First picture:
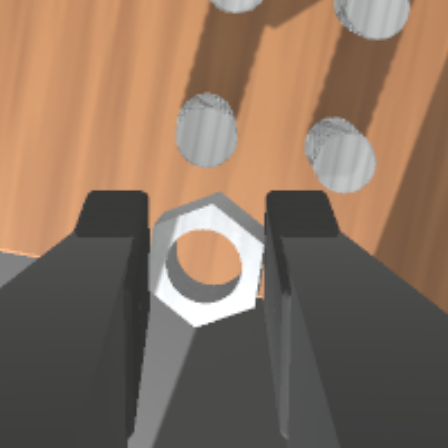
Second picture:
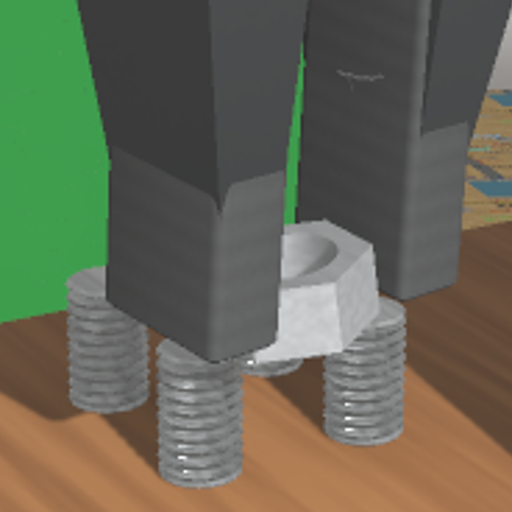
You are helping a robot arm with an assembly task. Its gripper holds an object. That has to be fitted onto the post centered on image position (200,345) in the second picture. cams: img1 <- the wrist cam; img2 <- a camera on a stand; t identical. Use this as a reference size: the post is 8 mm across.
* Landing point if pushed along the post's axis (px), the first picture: (211, 237)
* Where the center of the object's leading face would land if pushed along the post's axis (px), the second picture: (295, 384)

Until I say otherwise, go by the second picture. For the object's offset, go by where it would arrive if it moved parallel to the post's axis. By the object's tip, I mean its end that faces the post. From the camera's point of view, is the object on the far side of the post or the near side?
The near side

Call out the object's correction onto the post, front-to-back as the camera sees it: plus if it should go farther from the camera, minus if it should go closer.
+9.5 mm
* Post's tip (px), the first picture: (206, 137)

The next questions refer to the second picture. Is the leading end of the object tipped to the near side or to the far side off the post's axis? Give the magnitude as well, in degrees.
Far side, 5°

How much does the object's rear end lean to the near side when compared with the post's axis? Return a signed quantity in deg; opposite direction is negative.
5
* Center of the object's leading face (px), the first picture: (212, 249)
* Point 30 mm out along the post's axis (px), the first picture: (208, 193)
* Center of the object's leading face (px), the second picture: (296, 326)
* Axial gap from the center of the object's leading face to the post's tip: 5.5 mm
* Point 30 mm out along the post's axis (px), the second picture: (197, 25)

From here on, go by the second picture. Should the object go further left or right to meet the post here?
left

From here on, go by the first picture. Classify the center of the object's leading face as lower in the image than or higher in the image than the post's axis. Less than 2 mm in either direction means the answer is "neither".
Lower
